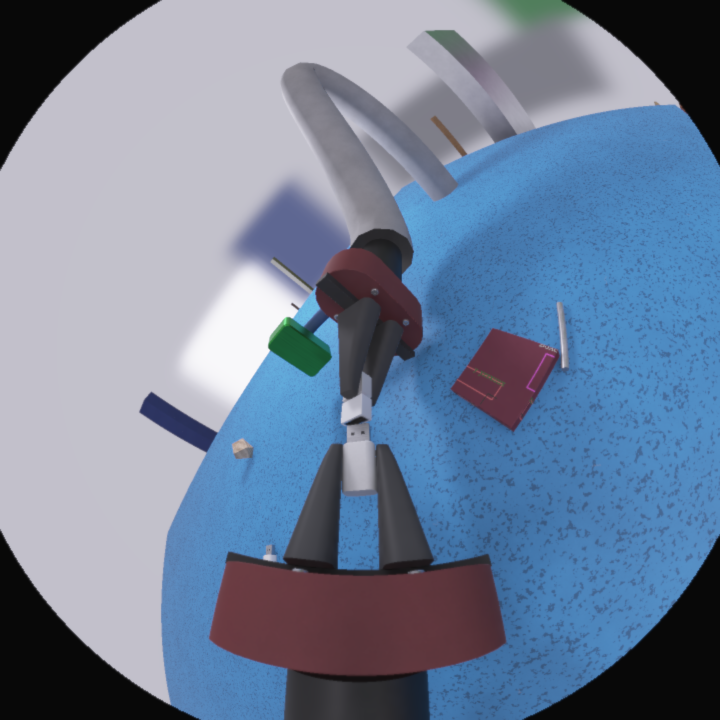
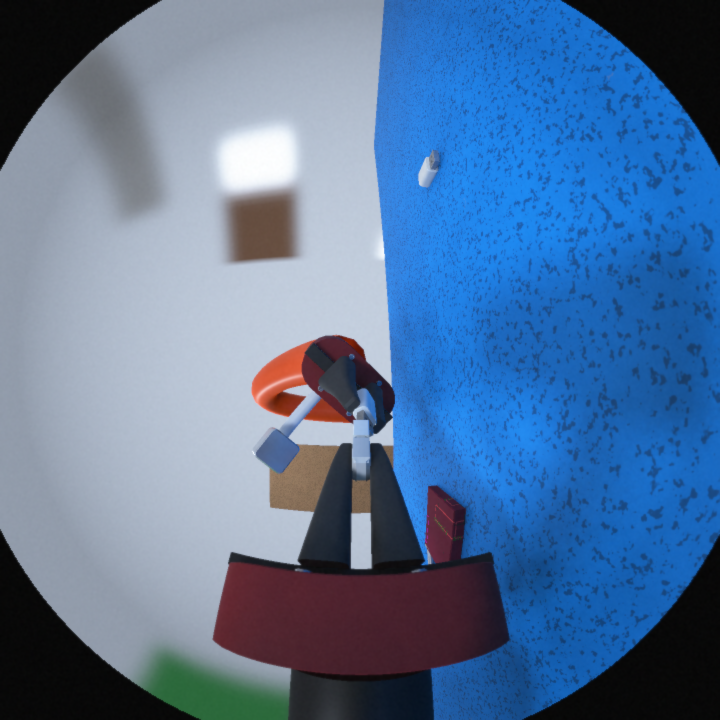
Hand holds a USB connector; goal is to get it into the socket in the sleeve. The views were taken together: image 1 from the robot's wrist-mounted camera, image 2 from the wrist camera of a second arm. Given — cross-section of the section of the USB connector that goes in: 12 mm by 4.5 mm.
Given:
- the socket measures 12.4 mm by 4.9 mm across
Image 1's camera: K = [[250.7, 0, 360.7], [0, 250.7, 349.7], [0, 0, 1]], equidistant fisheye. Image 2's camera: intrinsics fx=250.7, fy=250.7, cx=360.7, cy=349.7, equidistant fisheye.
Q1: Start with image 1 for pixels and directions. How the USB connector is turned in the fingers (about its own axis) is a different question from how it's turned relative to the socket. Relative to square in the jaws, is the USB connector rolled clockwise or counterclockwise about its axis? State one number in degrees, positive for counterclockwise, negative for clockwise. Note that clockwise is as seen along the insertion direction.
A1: 14
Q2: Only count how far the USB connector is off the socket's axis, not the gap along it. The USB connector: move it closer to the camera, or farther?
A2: Closer
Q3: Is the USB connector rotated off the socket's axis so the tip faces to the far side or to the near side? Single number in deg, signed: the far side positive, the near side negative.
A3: 2
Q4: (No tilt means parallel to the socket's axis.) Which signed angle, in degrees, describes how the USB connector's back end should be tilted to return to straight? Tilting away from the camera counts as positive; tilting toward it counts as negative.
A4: +2°
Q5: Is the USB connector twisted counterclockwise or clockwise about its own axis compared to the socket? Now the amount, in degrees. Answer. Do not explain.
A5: clockwise, 30°
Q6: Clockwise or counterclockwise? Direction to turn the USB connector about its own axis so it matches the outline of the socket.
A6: counterclockwise
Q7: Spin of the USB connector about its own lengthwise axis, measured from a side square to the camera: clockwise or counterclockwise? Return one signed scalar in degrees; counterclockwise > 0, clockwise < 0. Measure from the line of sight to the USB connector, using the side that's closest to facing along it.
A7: 14
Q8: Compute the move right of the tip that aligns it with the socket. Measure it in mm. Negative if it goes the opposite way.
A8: -1.6
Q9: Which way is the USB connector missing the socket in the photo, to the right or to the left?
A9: It's missing it to the right.
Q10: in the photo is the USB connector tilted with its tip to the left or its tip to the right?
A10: left
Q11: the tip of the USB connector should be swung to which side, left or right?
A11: right
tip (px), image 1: (358, 426)
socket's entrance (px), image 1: (355, 421)
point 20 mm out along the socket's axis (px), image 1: (354, 456)
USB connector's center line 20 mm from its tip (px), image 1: (359, 460)
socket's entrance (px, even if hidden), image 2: (361, 431)
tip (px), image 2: (365, 429)
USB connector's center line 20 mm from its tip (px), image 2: (364, 411)
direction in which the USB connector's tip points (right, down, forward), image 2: [0.00, 0.28, -0.96]
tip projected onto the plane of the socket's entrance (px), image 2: (365, 431)
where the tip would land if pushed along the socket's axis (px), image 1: (358, 423)
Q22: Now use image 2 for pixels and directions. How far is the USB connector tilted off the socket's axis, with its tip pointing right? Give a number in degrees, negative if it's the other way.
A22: 0
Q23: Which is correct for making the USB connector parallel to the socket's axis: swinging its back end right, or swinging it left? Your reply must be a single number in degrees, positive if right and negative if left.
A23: 0
